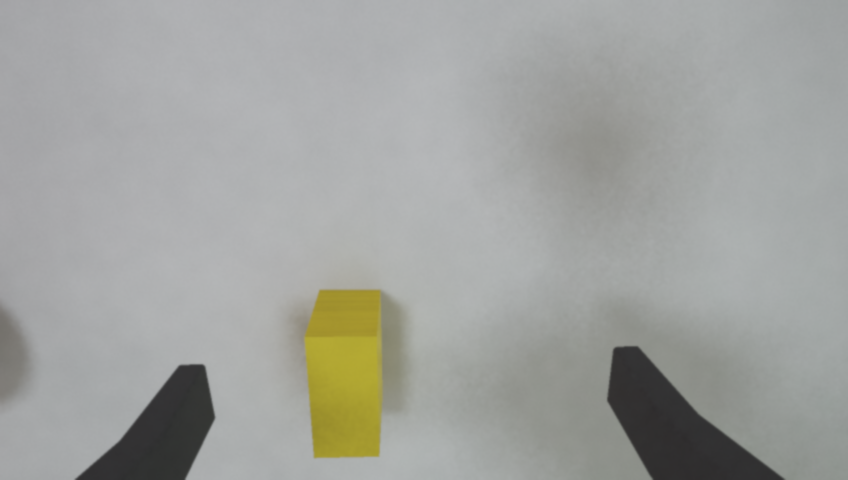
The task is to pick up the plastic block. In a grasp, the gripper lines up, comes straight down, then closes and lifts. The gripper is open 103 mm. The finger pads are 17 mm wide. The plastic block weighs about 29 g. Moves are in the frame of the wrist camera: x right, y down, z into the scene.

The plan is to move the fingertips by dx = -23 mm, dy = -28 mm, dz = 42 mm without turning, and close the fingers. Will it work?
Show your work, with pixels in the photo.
Open fingertips: (191, 273) and (499, 262)
Their height above the table: 8 mm
Way in: clear.
Between the pads: nothing. They close 3 mm to the side of it.
Answer: No.

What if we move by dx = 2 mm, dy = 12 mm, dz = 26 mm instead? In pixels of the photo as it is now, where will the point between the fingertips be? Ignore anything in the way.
(419, 399)

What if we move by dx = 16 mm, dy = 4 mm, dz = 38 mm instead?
(463, 365)
